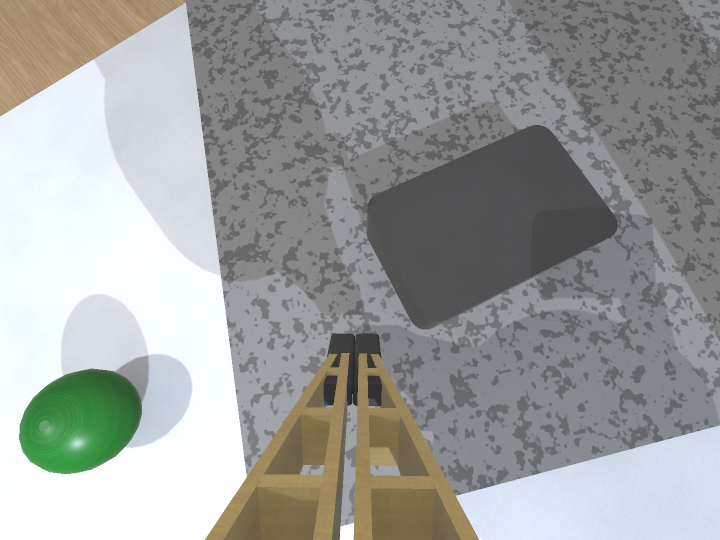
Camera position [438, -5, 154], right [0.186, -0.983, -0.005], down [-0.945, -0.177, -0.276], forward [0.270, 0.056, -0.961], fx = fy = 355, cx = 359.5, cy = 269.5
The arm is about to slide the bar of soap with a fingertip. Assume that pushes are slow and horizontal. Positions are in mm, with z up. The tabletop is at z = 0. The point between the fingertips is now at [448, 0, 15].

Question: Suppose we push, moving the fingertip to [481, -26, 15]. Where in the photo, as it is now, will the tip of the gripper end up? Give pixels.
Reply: [432, 274]

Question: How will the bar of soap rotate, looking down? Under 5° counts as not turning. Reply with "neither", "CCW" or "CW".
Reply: neither
